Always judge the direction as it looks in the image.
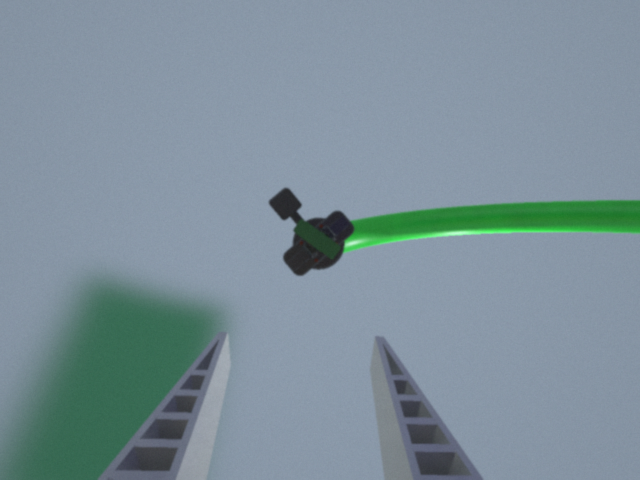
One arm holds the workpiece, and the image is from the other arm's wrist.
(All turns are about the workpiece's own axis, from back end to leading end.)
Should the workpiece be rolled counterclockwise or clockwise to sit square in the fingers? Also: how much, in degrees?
clockwise, 14°
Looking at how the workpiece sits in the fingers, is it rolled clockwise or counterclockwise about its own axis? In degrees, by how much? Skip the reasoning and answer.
counterclockwise, 14°
